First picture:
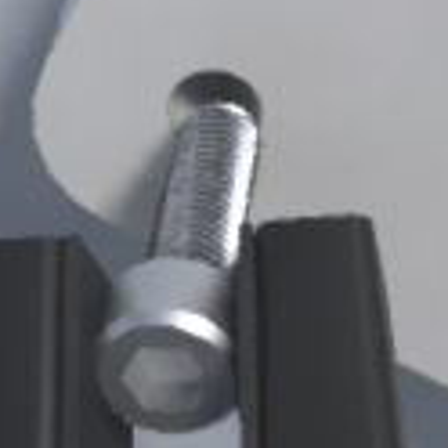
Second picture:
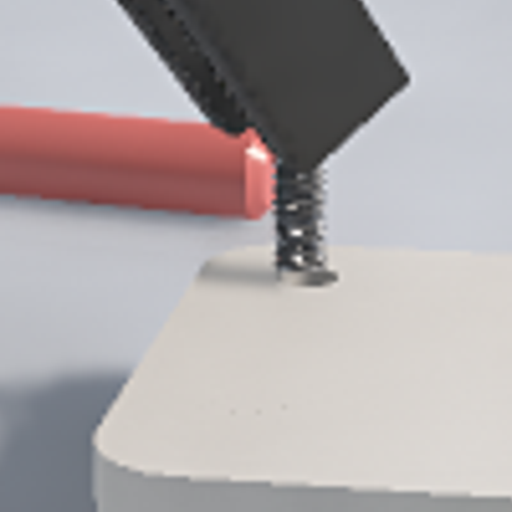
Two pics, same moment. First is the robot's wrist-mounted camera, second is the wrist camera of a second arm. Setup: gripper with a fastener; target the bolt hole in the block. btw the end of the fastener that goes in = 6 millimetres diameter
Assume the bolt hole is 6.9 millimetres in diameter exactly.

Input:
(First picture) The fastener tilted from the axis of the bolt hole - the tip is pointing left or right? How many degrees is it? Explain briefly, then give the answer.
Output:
Tip at (220, 137)
20 mm back along its center line: (183, 305)
If it were straight, that would be at (193, 304)
The difference has a component of 10.3 px left
At about 16.3 px/mm, that's 10.3 / 16.3 = 0.6 mm
Its rear end leans asin(0.6 / 20) = 2° that way, so its tip points right
Final answer: 2° right

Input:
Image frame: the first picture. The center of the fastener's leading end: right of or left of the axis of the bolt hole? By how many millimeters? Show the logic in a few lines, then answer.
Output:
Tip at (220, 137), bolt hole at (214, 113)
Gap along the axis ≈ 1.5 mm
Pushed straight in, it lands at (222, 126)
Its miss has a component of 9.9 px right
Scale that way ≈ 14.08 px/mm
Offset = 9.9 / 14.08 = 0.7 mm
Final answer: 0.7 mm right

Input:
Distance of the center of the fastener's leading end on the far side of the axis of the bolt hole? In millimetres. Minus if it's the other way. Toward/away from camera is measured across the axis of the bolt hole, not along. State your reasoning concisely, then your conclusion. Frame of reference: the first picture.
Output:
The first picture: tip at (220, 137), bolt hole at (214, 113)
The second picture: tip at (300, 266), bolt hole at (307, 277)
Let g be the gap along the axis, d the offset away from the first picture's camera, and s the offset to the right in the first picture
s ≈ 0.7 mm
In the first picture it looks 1.6 mm out along the axis: 0.5 g + 0.86 d - 0.01 s = 1.6
In the second picture it looks 1.2 mm out along the axis: 0.95 g - 0.06 d - 0.3 s = 1.2
Solving: g = 1.5 mm, d = 1.0 mm
Final answer: +1.0

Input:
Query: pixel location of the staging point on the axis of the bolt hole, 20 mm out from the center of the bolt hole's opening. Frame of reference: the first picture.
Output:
(186, 275)

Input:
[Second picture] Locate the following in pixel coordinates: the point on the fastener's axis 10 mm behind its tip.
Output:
(299, 177)

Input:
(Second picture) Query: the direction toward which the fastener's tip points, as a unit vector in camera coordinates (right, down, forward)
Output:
[0.02, 0.93, 0.36]

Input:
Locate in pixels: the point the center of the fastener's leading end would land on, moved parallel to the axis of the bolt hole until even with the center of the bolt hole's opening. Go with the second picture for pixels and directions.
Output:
(299, 279)

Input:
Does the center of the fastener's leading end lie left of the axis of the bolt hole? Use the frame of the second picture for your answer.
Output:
yes

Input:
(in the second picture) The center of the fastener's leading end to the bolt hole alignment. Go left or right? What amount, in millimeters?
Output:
0.8 mm right
